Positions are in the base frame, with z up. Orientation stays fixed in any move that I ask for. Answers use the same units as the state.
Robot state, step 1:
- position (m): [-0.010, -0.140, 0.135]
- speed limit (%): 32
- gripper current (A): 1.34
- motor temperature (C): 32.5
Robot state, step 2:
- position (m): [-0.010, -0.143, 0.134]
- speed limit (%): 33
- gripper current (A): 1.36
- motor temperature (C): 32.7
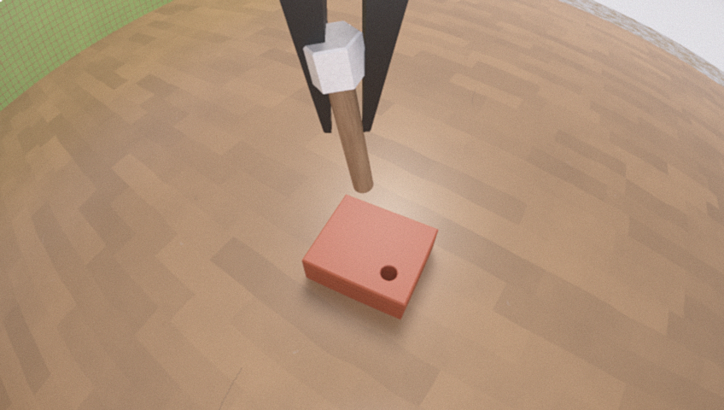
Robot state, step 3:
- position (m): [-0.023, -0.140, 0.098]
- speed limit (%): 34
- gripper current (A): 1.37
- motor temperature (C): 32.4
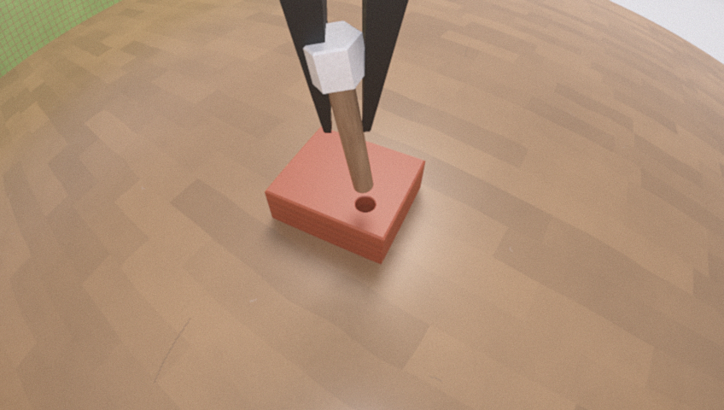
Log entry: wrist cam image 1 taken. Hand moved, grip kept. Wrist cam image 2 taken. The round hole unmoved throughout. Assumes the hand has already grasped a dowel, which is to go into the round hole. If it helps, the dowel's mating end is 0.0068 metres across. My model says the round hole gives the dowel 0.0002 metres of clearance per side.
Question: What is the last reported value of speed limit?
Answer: 34%

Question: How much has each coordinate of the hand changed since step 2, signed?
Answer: [-0.013, 0.003, -0.036]

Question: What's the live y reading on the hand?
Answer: -0.140

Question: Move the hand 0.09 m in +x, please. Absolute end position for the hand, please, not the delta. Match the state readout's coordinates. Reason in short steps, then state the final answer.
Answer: Now at [-0.023, -0.140, 0.098]
Move by [0.090, 0.000, 0.000]
x: -0.023 + 0.090 = 0.067
y: -0.140 + 0.000 = -0.140
z: 0.098 + 0.000 = 0.098
Answer: [0.067, -0.140, 0.098]
